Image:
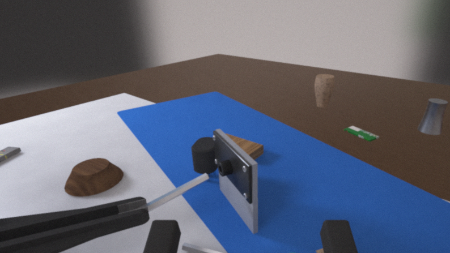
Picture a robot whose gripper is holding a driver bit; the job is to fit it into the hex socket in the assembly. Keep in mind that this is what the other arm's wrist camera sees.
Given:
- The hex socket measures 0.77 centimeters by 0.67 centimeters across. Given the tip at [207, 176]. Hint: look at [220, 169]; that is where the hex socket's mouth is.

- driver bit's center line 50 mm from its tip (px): [157, 202]
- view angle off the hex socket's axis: 73 degrees
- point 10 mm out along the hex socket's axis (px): [210, 172]
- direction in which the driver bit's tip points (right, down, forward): [0.78, -0.39, 0.49]
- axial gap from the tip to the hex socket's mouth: 12 mm
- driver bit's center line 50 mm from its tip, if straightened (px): [153, 192]
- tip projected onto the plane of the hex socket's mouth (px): [219, 172]
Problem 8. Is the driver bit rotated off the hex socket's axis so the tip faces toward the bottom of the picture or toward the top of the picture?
up
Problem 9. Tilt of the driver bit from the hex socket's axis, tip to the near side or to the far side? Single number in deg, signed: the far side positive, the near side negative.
4
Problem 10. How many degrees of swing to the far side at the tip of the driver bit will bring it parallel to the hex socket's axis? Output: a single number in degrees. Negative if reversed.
-4
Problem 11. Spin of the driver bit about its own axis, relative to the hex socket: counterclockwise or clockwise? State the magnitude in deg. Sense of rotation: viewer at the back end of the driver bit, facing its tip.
Hard to tell from this view: probably between 52 degrees clockwise and 8 degrees counterclockwise. I'd look again from closer, or from another side.
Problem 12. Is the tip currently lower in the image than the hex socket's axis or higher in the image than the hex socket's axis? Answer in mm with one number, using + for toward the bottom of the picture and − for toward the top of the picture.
3
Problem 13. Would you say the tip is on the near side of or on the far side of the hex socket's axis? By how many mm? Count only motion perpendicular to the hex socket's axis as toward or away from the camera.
Unclear from this view: probably between 5 mm to the near side and 8 mm to the far side. I'd look again from closer, or from another side.
